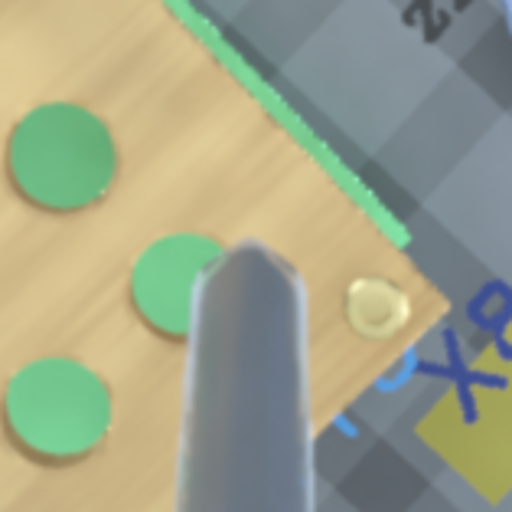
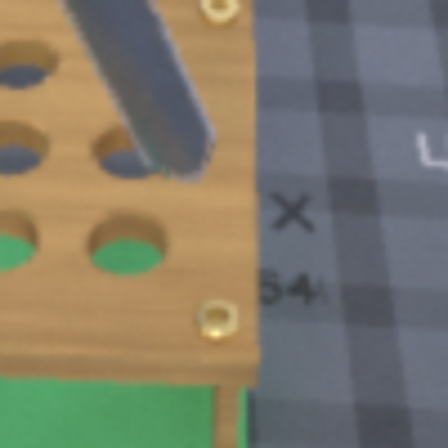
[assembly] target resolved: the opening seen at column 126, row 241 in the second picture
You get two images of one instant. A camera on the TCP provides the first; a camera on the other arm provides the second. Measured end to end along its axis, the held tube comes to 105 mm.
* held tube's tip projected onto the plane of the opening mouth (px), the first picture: [249, 227]
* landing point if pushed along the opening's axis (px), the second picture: [191, 243]
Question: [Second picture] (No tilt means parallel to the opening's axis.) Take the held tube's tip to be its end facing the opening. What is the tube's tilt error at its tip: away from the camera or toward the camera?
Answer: The tip is off by 14° away from the camera.
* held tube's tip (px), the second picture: [193, 176]
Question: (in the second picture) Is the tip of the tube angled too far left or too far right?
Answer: Too far right
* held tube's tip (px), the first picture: [250, 248]
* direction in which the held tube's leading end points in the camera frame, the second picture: [0.33, 0.51, 0.80]
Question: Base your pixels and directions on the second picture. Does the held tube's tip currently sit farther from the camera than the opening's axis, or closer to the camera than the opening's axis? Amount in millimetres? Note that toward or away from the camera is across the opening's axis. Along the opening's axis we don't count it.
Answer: 0.2 mm closer
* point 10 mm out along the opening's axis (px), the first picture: [180, 308]
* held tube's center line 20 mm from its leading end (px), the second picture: [156, 101]
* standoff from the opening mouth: 13.9 mm
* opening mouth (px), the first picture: [184, 290]
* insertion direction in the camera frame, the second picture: [0.06, 0.71, 0.70]
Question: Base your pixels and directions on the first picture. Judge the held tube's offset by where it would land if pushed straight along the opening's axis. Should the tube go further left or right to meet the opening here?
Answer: left
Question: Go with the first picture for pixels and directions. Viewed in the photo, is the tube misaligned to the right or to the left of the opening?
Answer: Right
